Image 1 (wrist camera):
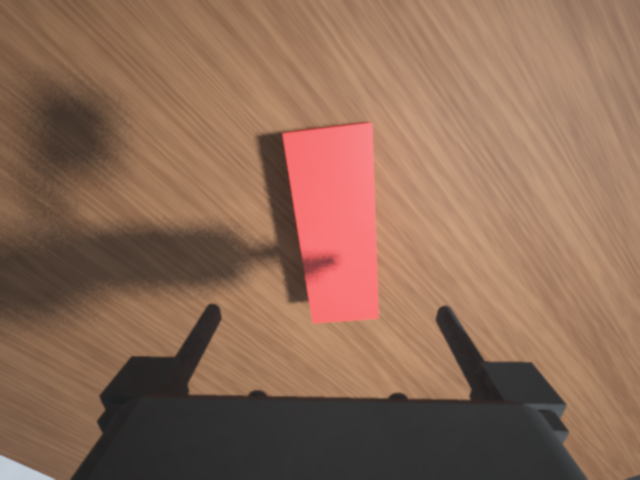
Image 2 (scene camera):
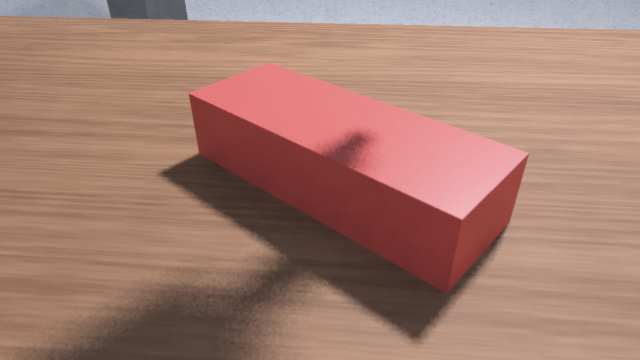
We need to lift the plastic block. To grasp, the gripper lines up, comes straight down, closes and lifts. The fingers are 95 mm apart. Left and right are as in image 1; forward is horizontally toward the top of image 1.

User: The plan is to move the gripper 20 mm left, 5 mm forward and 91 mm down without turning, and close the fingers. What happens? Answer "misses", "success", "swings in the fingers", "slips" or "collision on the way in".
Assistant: collision on the way in

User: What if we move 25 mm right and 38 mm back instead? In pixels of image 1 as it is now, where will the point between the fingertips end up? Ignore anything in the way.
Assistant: (377, 375)

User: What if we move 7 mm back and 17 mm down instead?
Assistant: (327, 302)
